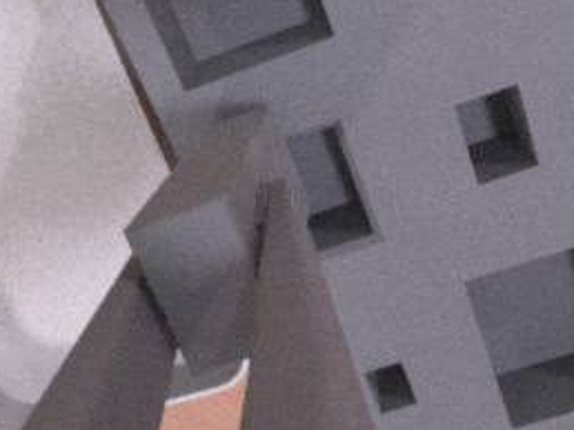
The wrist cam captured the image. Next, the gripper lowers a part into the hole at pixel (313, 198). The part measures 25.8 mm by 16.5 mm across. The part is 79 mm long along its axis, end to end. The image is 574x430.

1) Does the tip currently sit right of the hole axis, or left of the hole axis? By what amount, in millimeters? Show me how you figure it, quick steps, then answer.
Tip at [258, 165], hole at [313, 198]
Gap along the axis ≈ 3.4 mm
Pushed straight in, it lands at [259, 160]
Its miss has a component of 56.0 px left
Scale that way ≈ 4.04 px/mm
Offset = 56.0 / 4.04 = 13.9 mm
Final answer: 13.9 mm left

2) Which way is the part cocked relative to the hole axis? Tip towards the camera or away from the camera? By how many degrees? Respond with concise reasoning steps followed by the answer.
Tip at [258, 165]
50 mm back along its center line: [232, 230]
If it were straight, that would be at [245, 269]
The difference has a component of 36.6 px towards the camera
At about 4.75 px/mm, that's 36.6 / 4.75 = 7.7 mm
Its back end leans asin(7.7 / 50) = 9° that way, so its tip points away from the camera
Final answer: 9° away

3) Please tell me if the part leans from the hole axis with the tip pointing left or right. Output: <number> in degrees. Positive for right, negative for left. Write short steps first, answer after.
Tip at [258, 165]
50 mm back along its center line: [232, 230]
If it were straight, that would be at [245, 269]
The difference has a component of 14.1 px left
At about 5.41 px/mm, that's 14.1 / 5.41 = 2.6 mm
Its back end leans asin(2.6 / 50) = 3° that way, so its tip points right
Final answer: 3

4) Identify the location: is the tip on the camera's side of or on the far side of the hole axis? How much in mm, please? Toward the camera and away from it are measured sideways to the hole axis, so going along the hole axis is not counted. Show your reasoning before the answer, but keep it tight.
Tip at [258, 165], hole at [313, 198]
Gap along the axis ≈ 3.4 mm
Pushed straight in, it lands at [259, 160]
Its miss has a component of 35.9 px towards the camera
Scale that way ≈ 3.71 px/mm
Offset = 35.9 / 3.71 = 9.7 mm
Final answer: 9.7 mm to the camera's side

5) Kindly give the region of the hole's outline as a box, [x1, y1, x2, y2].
[249, 128, 375, 263]

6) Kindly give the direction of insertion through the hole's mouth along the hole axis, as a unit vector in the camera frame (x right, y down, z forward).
[0.00, -0.46, 0.89]

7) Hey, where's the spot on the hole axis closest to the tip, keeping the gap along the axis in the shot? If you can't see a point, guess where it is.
[313, 204]
